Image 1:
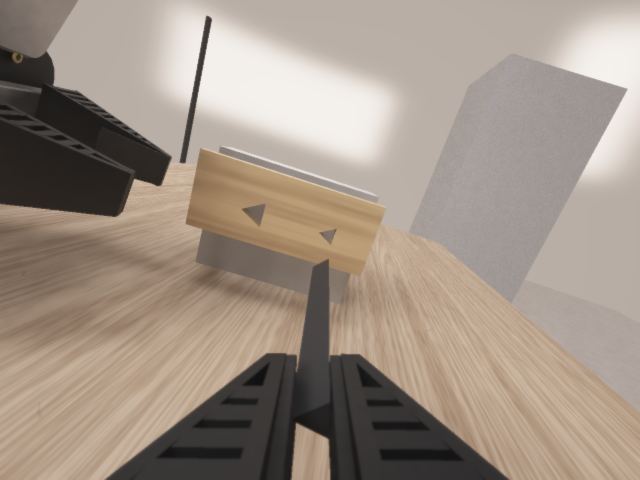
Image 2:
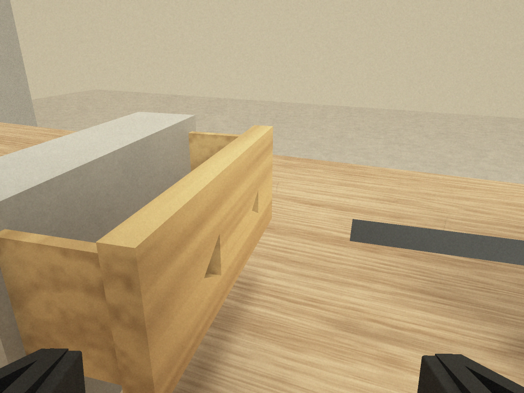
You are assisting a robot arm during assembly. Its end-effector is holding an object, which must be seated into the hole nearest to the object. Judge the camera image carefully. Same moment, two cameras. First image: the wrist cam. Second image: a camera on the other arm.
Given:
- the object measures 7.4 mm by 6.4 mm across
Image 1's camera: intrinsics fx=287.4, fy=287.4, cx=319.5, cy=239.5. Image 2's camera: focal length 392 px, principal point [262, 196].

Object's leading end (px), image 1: [323, 267]
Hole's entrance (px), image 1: [328, 235]
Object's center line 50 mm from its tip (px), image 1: [319, 341]
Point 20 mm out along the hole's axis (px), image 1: [330, 247]
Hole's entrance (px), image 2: [256, 204]
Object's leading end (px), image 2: [351, 231]
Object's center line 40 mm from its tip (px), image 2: [489, 250]
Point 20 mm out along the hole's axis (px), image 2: [315, 210]
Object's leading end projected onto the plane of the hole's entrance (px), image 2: [255, 220]
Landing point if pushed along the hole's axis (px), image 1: [322, 244]
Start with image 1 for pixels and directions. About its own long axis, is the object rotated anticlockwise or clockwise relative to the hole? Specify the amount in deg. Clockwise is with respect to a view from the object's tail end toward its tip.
Anticlockwise, 16°
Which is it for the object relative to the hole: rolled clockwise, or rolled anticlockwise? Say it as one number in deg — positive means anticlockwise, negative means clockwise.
16
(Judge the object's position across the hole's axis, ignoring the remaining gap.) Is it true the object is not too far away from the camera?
No
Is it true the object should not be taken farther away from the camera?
Yes
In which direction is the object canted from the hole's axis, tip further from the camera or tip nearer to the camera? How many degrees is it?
Further, 1°
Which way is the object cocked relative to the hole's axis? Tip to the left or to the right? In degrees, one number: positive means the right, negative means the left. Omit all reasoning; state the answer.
1
